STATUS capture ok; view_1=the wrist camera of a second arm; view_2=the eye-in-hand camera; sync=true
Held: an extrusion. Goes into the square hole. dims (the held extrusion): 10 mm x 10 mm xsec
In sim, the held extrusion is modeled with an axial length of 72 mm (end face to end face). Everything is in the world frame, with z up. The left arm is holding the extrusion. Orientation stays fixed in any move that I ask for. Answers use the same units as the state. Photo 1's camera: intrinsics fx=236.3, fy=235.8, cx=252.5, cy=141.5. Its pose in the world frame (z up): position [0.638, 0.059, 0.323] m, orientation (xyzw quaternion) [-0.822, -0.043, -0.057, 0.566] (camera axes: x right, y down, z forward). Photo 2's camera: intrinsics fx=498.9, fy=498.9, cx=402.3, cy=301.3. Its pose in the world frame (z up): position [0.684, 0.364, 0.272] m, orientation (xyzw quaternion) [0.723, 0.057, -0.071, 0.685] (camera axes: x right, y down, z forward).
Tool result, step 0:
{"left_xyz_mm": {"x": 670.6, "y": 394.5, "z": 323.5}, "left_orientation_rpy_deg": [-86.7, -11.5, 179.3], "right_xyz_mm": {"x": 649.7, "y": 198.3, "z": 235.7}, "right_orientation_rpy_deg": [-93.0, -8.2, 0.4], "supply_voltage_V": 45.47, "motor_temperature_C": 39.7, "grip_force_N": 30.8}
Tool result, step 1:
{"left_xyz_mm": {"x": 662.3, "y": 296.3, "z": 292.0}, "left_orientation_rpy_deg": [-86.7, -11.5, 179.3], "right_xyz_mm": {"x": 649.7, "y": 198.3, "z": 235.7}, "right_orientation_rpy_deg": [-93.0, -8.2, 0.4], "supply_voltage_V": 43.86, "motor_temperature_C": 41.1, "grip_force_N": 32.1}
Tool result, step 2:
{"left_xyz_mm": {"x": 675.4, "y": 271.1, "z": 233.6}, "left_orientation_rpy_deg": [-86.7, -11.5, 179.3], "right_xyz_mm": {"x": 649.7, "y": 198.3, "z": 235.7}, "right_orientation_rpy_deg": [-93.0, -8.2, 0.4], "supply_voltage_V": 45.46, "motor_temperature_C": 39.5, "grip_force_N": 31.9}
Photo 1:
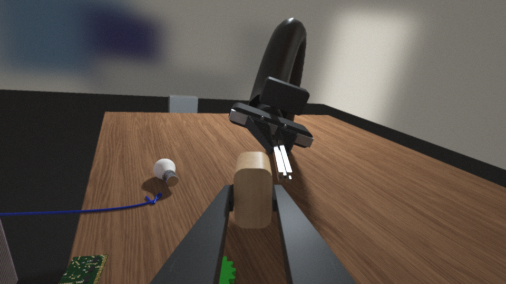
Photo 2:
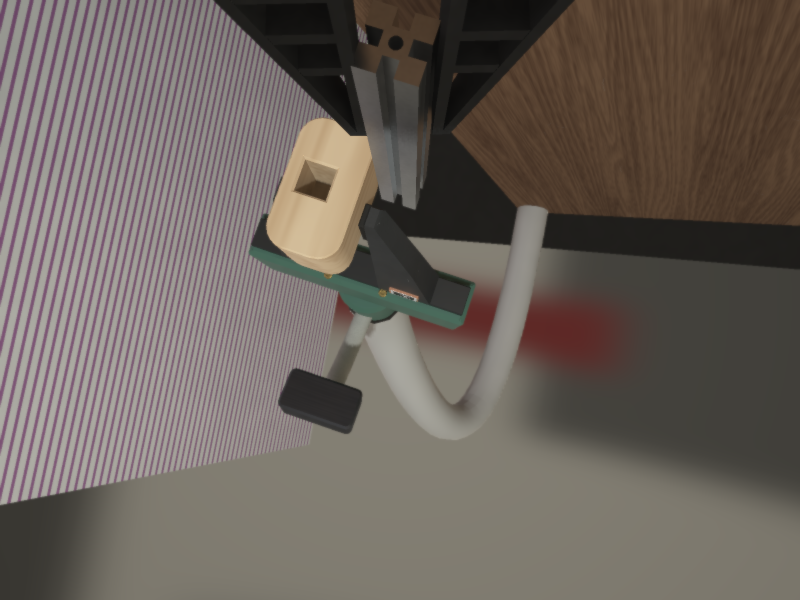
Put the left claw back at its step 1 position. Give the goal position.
{"x": 662.3, "y": 296.3, "z": 292.0}

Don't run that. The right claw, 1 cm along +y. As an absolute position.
{"x": 649.7, "y": 208.3, "z": 235.7}

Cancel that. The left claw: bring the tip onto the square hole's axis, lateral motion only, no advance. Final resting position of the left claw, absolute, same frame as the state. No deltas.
{"x": 647.4, "y": 271.0, "z": 232.2}
